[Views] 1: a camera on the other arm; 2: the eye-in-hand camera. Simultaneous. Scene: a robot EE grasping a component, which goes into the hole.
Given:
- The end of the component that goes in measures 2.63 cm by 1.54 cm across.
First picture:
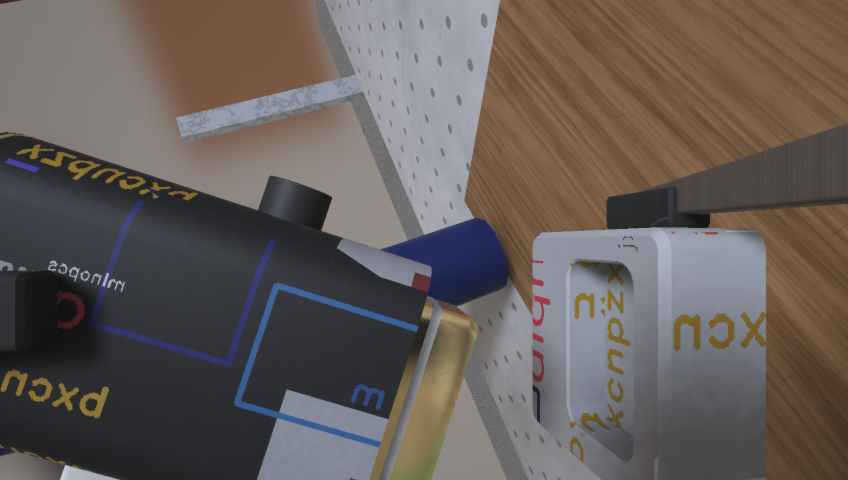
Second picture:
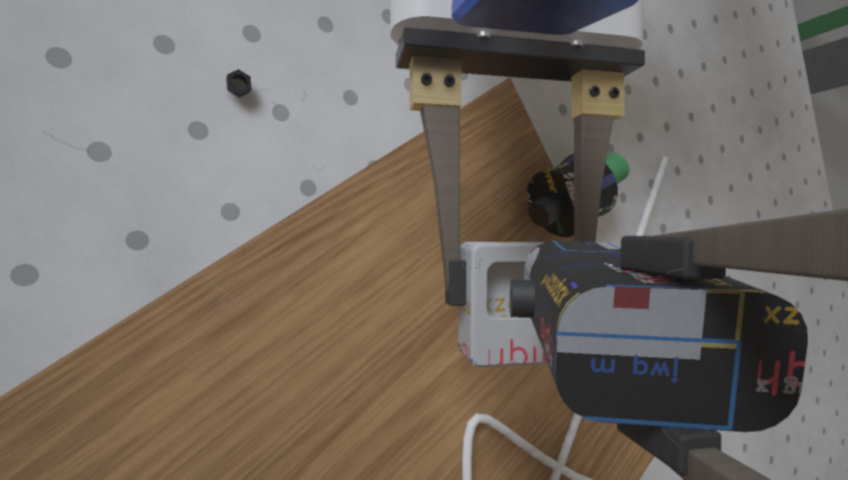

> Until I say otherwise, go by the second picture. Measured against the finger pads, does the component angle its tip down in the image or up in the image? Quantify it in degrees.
6 degrees up
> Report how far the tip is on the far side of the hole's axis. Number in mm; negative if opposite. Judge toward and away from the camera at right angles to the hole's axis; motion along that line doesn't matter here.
+2
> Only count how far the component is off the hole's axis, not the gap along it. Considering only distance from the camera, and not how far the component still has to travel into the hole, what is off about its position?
It is too far from the camera
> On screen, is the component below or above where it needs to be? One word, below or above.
above
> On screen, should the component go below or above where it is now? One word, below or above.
below
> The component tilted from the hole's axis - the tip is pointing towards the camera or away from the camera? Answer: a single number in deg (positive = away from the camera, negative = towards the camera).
+16
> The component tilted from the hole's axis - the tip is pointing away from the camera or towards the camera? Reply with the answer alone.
Away
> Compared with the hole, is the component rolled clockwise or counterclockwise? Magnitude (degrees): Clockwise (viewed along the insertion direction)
0 degrees
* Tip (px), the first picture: (441, 403)
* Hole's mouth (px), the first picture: (595, 352)
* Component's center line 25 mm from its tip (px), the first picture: (266, 351)
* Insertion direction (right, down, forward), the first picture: [0.98, 0.00, 0.19]
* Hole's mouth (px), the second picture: (529, 290)
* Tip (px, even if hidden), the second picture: (585, 276)
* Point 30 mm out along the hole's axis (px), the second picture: (574, 304)
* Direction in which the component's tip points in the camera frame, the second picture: [0.12, -0.13, 0.98]
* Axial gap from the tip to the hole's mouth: 28 mm
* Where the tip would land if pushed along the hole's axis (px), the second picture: (540, 267)
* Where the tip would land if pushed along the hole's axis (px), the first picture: (623, 391)
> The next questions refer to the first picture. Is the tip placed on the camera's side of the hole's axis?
Yes
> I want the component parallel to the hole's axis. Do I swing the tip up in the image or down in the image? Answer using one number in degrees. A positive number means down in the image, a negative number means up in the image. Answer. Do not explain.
-19
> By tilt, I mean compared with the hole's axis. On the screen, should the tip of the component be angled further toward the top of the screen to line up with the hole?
Yes
